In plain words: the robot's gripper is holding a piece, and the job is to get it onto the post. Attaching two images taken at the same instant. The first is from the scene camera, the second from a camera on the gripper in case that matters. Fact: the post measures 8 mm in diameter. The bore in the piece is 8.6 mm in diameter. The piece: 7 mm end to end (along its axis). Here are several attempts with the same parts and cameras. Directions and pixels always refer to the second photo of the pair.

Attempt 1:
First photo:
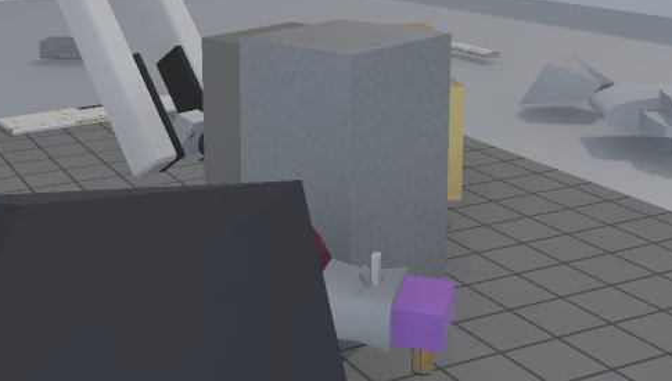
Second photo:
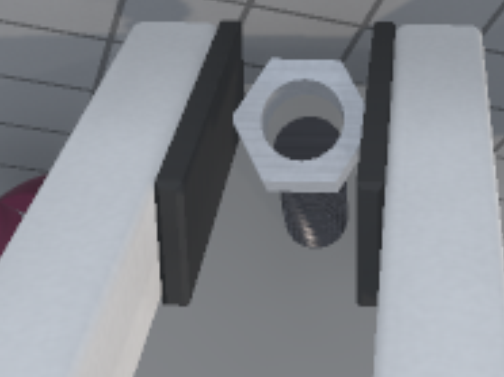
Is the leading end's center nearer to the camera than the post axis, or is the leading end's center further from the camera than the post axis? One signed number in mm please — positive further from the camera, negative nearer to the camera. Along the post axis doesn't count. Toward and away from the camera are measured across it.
0.1

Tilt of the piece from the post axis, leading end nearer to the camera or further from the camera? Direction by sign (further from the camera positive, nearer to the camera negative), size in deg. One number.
14

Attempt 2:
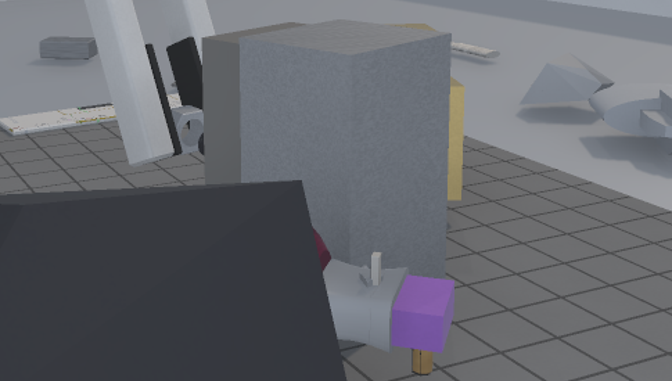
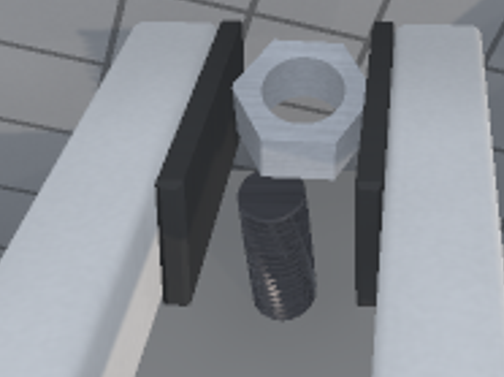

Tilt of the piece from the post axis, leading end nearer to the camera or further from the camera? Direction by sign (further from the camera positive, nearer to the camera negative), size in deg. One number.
4

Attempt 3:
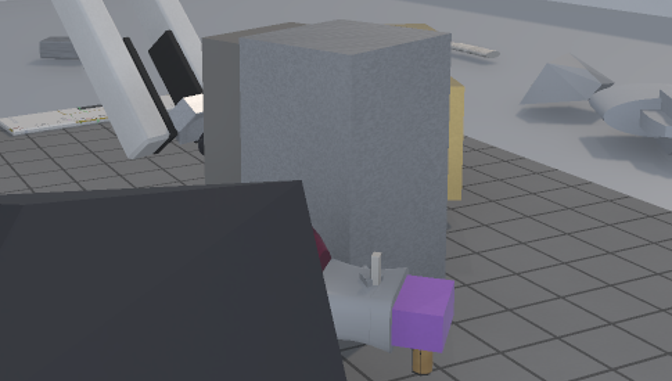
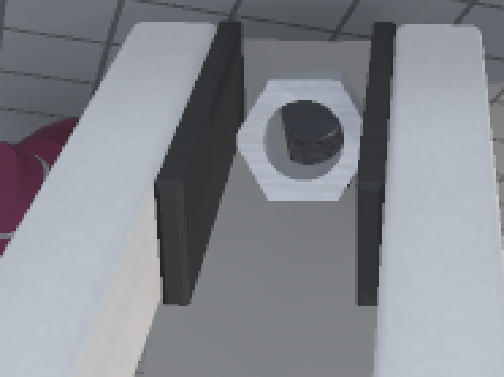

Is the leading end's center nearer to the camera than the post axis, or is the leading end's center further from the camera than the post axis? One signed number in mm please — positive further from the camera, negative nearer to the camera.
-3.7

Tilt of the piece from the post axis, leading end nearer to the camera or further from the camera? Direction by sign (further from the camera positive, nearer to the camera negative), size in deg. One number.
34
